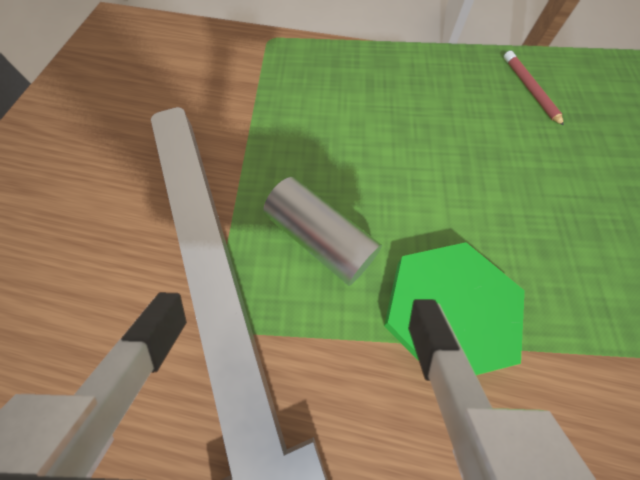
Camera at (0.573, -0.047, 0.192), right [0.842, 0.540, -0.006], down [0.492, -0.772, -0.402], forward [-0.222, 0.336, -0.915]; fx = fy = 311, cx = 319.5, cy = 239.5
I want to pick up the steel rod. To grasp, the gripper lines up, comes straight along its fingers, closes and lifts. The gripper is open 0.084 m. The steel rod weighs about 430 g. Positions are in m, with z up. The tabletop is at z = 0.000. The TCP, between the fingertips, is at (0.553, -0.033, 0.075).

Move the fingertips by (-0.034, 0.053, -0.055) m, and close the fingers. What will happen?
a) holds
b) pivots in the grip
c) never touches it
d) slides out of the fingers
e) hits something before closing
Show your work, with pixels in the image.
Open fingertips: (239, 223) and (375, 226)
Their height above the table: 0.020 m
Way in: a finger hits the steel rod at (379, 245).
Answer: e

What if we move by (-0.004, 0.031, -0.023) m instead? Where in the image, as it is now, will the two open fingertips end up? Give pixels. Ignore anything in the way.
(241, 257) and (418, 262)

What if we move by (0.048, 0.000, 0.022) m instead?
(280, 385) and (588, 394)

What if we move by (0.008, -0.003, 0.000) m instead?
(196, 326) and (427, 333)

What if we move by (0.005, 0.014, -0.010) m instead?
(226, 291) and (430, 296)

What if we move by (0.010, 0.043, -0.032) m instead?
(281, 259) and (448, 263)

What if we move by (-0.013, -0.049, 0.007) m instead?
(34, 416) and (306, 425)

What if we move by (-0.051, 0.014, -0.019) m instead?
(142, 233) and (316, 237)

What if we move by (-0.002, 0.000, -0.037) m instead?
(212, 320) and (386, 325)
